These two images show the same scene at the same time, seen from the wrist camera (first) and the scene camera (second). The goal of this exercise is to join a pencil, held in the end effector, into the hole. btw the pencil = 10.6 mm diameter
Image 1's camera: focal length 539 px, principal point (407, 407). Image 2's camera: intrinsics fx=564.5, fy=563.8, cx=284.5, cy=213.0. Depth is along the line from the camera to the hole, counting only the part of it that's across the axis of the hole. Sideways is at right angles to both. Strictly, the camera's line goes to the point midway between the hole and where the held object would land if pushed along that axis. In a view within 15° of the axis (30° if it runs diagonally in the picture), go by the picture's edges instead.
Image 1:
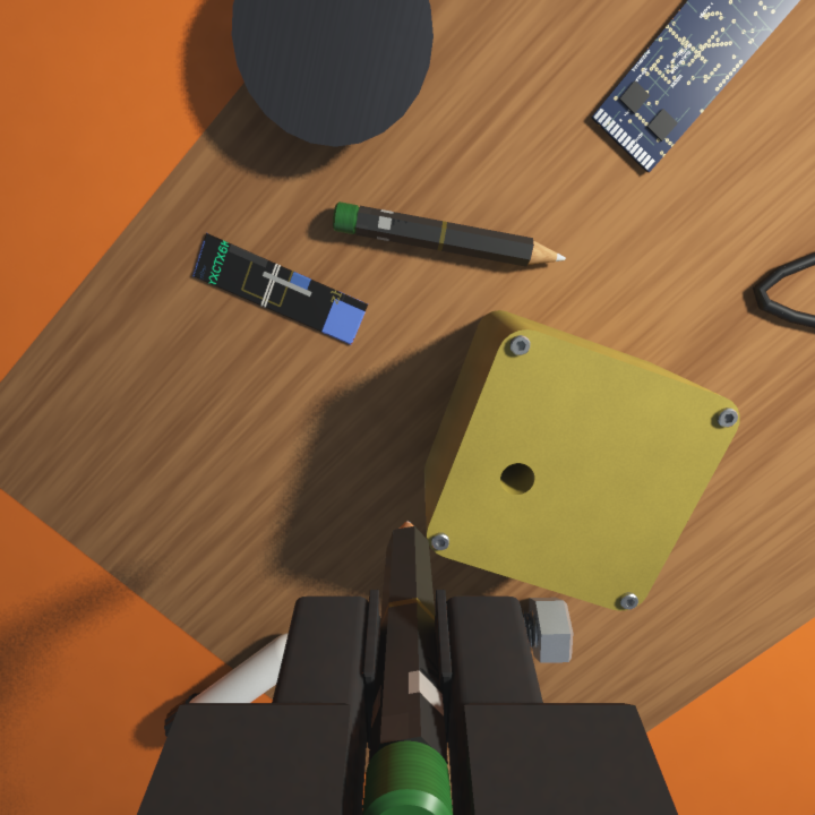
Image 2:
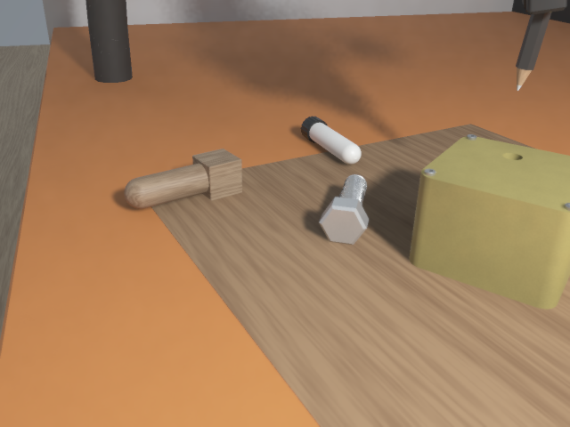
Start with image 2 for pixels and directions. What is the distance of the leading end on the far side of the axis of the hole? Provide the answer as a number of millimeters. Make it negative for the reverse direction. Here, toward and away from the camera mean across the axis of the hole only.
+34.8

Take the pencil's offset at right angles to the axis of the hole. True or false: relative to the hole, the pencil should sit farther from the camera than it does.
False

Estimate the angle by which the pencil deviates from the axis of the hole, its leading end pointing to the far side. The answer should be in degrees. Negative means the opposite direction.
0

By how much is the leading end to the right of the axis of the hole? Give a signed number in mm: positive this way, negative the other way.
-4.8

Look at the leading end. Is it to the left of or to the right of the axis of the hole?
Left

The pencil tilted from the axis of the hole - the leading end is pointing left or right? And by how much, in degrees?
Left, 5°

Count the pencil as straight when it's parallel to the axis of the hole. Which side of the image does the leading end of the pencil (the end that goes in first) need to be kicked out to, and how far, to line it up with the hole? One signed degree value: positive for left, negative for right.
-5°
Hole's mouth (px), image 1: (517, 479)
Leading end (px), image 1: (407, 522)
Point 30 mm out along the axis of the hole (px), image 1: (537, 524)
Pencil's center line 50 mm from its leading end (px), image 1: (407, 634)
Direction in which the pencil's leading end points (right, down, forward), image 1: [0.00, -0.19, 0.98]
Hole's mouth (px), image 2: (512, 156)
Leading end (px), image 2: (517, 90)
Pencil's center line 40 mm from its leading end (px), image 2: (538, 22)
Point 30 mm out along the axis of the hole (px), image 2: (523, 105)
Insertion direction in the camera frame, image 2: [-0.02, 0.89, 0.46]
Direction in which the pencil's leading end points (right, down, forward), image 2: [-0.10, 0.87, 0.49]
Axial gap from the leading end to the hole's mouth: 29.7 mm
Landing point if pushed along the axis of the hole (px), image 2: (508, 136)
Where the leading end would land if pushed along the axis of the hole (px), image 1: (408, 478)

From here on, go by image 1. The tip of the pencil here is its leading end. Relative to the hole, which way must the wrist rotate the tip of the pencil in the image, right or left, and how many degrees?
Right, 2 degrees
